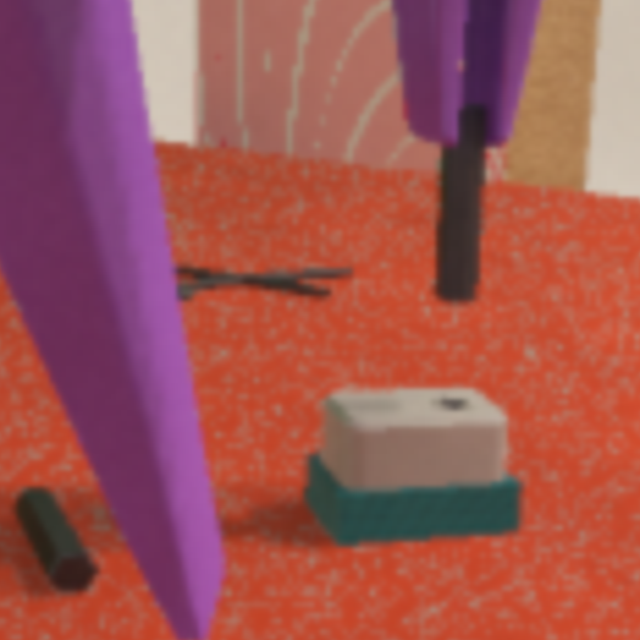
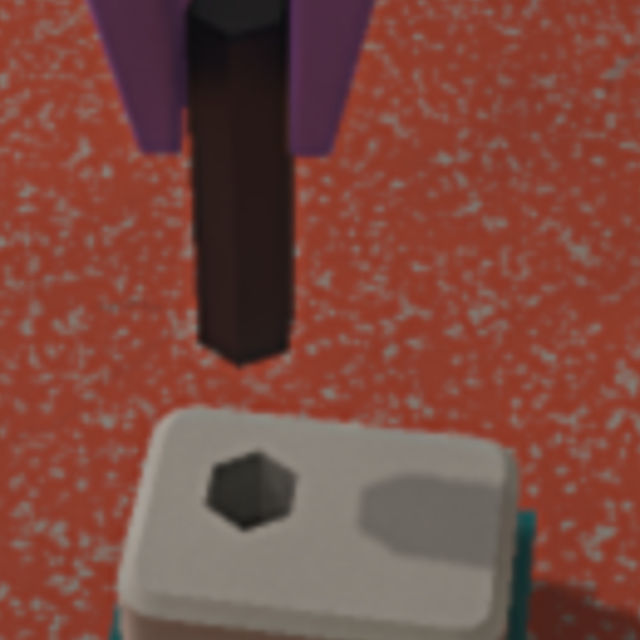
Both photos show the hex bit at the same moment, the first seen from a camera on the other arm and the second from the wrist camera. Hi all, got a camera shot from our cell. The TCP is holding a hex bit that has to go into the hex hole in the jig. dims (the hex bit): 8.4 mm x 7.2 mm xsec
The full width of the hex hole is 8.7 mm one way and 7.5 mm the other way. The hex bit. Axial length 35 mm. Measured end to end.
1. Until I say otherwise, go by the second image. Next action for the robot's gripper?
It's lined up and straight, so guide it straight in.
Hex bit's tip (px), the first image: (455, 299)
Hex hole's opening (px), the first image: (449, 403)
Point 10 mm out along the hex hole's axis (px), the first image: (452, 353)
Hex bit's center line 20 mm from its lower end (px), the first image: (461, 191)
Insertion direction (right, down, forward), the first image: [-0.07, 0.93, 0.36]
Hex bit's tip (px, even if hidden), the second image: (247, 332)
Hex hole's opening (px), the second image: (251, 490)
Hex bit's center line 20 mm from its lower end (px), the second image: (243, 155)
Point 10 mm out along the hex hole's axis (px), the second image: (249, 415)
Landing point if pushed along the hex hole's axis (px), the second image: (251, 489)
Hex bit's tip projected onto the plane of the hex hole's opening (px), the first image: (450, 403)
